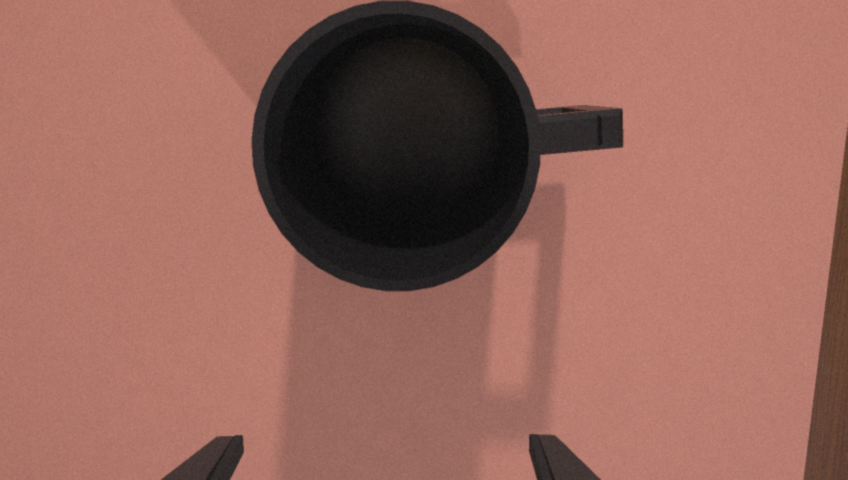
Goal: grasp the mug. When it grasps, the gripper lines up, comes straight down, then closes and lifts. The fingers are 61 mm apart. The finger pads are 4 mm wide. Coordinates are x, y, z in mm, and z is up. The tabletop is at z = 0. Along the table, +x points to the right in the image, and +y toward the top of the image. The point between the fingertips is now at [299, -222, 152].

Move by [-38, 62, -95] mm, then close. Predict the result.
It's held firmly, and lifts cleanly.
